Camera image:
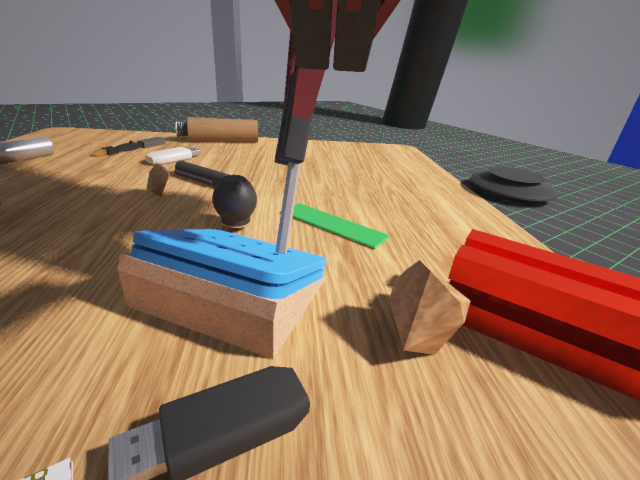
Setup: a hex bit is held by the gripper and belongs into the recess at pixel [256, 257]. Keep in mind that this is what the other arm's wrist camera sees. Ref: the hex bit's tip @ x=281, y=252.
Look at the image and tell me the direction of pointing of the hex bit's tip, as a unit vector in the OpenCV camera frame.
[-0.16, 0.98, 0.13]

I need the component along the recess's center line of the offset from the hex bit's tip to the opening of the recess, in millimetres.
4.2 mm

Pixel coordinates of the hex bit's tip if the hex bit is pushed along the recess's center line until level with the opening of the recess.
x=278, y=263

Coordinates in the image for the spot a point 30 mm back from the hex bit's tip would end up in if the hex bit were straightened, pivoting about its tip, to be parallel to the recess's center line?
x=296, y=172

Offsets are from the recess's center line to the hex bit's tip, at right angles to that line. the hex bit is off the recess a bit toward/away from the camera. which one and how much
toward, 4.7 mm

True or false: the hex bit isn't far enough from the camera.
True

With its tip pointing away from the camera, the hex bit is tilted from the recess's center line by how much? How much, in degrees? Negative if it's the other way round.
0.9

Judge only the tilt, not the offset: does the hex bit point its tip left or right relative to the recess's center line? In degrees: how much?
right, 2.6 degrees

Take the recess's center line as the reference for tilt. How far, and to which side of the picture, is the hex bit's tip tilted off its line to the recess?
2.6° to the right

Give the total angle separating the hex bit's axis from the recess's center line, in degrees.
2.7 degrees
